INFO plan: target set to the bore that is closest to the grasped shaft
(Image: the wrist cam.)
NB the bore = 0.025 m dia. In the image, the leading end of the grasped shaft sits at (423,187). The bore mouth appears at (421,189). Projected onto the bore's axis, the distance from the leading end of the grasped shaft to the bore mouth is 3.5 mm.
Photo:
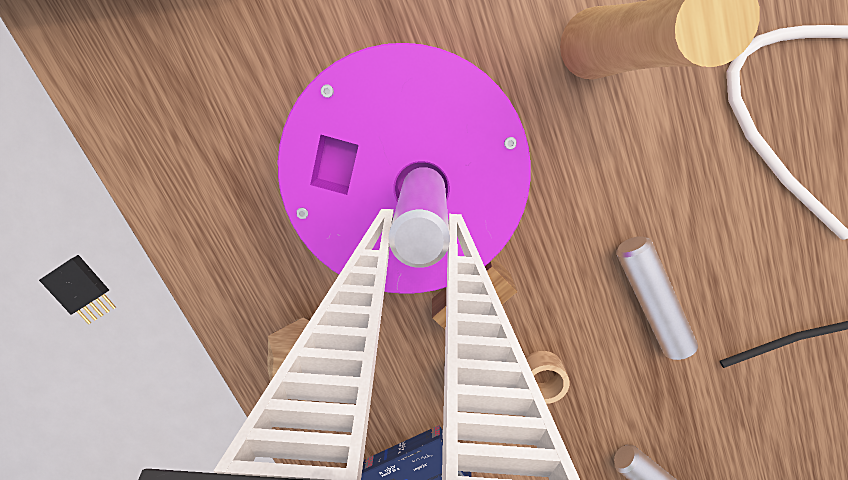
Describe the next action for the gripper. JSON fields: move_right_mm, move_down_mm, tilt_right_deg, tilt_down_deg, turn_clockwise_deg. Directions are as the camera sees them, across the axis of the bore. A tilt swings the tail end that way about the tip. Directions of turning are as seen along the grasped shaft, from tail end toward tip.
{"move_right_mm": -1.1, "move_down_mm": 1.6, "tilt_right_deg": 0, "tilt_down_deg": 0, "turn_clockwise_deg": 0}
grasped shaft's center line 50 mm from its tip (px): (421,217)
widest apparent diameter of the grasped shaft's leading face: 34 px
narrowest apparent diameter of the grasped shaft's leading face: 33 px
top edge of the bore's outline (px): (421,162)
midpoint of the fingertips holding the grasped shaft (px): (421,216)
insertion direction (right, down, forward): [0.02, -0.32, 0.95]
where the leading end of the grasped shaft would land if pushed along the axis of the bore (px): (423,185)
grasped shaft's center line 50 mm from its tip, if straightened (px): (421,218)
